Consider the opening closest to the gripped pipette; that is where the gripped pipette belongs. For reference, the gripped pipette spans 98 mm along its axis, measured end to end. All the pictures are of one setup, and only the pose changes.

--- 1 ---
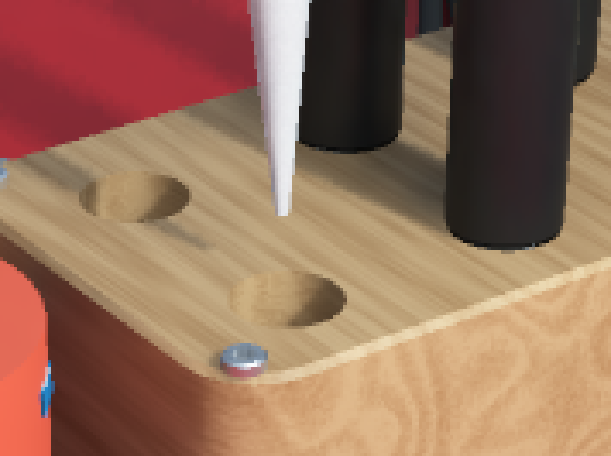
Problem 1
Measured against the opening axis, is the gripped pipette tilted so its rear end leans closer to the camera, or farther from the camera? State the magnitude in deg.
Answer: 9° farther
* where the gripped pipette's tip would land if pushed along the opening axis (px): (281, 281)
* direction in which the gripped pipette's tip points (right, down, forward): [0.03, 0.87, 0.49]

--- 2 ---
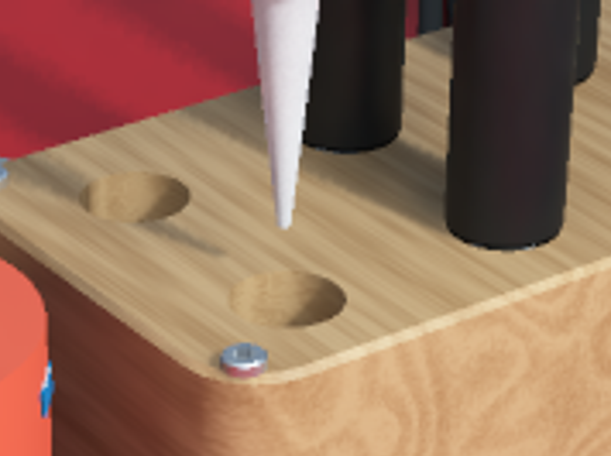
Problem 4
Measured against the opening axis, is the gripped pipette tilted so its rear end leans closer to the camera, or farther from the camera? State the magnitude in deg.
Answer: 0°
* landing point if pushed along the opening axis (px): (283, 282)
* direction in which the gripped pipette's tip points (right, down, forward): [0.02, 0.78, 0.62]

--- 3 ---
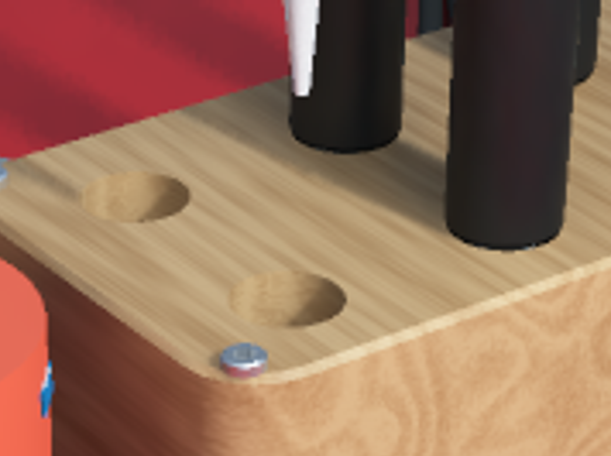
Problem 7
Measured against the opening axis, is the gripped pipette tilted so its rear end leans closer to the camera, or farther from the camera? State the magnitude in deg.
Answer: 6° farther
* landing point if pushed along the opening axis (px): (299, 295)
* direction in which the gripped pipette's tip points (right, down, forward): [0.03, 0.84, 0.54]

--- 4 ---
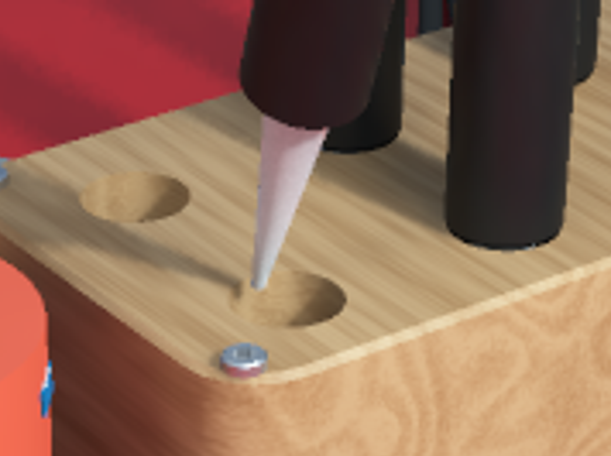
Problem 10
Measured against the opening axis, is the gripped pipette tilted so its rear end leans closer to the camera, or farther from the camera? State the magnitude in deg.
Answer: 18° closer
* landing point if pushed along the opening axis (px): (257, 292)
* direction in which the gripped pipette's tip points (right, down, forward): [-0.13, 0.55, 0.83]

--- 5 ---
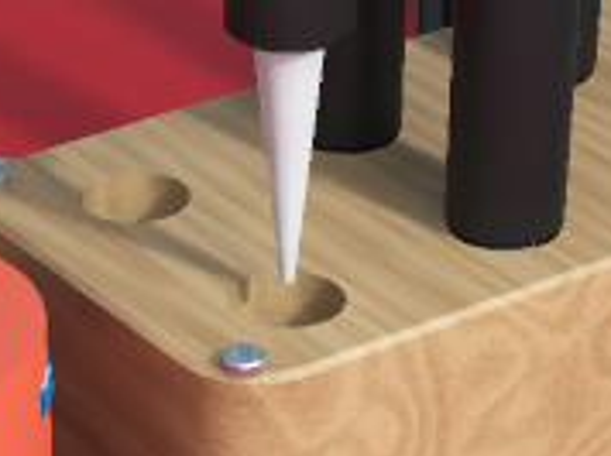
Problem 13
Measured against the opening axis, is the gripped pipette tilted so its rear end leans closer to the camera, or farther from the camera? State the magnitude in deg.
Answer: 0°
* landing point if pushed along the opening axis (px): (286, 299)
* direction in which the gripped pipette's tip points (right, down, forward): [0.02, 0.78, 0.62]

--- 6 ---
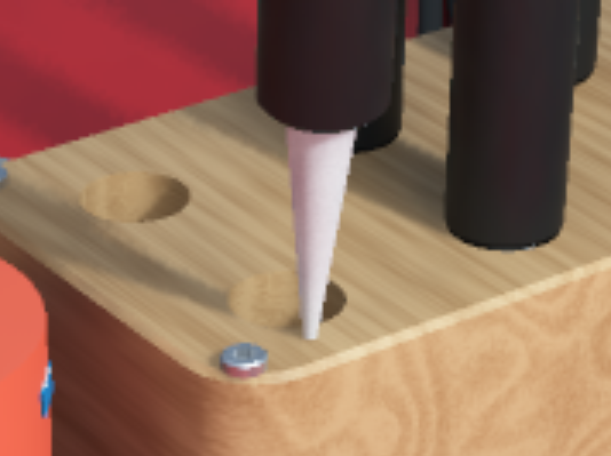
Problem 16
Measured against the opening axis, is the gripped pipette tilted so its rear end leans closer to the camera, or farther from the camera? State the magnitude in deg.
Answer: 7° closer
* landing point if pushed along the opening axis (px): (309, 337)
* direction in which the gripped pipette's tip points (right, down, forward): [-0.01, 0.70, 0.71]

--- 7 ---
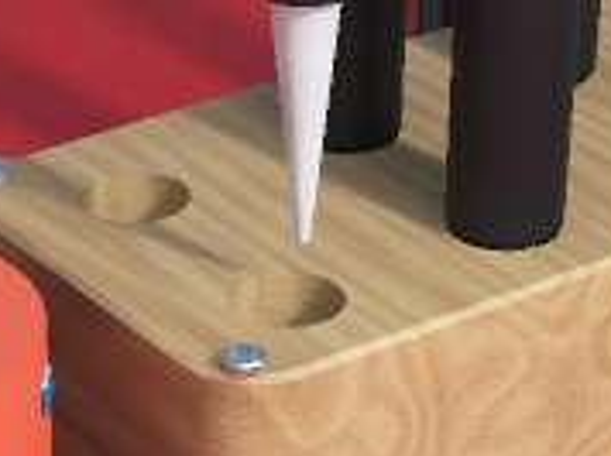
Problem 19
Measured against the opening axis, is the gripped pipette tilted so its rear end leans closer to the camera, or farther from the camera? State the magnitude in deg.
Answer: 0°
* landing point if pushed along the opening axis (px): (301, 297)
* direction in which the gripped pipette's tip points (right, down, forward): [0.02, 0.78, 0.62]
